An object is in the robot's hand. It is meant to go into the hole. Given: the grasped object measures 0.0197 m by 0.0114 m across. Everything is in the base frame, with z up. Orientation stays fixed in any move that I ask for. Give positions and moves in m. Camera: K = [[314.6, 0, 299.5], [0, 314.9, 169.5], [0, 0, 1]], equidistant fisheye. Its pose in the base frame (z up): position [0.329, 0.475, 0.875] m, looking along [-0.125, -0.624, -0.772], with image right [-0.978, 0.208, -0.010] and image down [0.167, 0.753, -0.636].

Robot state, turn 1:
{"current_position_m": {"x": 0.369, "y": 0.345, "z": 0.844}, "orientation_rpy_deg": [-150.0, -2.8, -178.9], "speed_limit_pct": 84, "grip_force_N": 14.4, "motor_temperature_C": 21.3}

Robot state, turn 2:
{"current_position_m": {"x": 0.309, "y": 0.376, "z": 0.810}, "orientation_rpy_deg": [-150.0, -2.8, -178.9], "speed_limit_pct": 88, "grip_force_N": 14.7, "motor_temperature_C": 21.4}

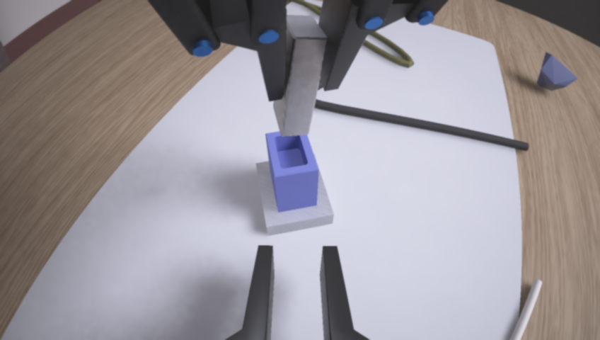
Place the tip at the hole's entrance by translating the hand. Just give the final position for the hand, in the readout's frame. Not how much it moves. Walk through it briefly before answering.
Now at {"x": 0.309, "y": 0.376, "z": 0.810}
Move by {"x": 0.000, "y": -0.004, "z": -0.022}
x: 0.309 + 0.000 = 0.309
y: 0.376 - 0.004 = 0.372
z: 0.810 - 0.022 = 0.788
=> {"x": 0.309, "y": 0.372, "z": 0.788}
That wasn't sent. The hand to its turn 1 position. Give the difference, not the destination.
{"x": 0.060, "y": -0.031, "z": 0.034}
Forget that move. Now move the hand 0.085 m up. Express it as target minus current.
{"x": 0.000, "y": 0.000, "z": 0.085}
